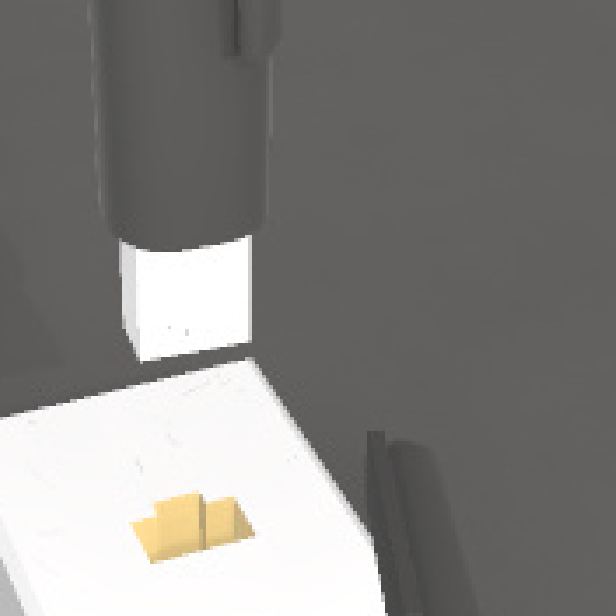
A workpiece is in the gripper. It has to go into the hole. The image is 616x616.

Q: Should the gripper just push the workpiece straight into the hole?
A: No. Twist the workpiece 3.8° anticlockwise, as seen from its top. Then slide it straight in.
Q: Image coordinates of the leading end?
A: (186, 335)
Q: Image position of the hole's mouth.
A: (193, 529)
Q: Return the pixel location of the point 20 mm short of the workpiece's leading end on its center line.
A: (183, 168)
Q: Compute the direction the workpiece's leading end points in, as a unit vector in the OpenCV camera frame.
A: [0.02, 0.83, 0.55]
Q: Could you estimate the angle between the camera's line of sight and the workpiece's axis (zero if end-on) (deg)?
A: 54.4
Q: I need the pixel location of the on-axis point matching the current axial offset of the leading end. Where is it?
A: (186, 335)
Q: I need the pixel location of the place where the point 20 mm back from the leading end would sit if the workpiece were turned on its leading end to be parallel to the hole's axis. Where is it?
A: (180, 168)
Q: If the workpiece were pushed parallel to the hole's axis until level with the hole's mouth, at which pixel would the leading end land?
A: (193, 528)
